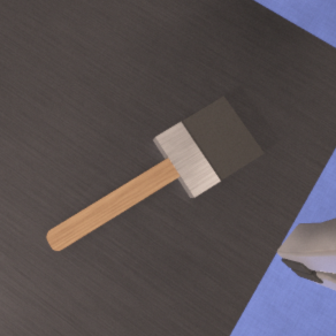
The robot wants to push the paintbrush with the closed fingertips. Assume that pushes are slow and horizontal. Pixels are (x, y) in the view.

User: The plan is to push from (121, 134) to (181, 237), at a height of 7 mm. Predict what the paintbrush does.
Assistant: It slides, and turns counterclockwise by about 45° (seen from above).
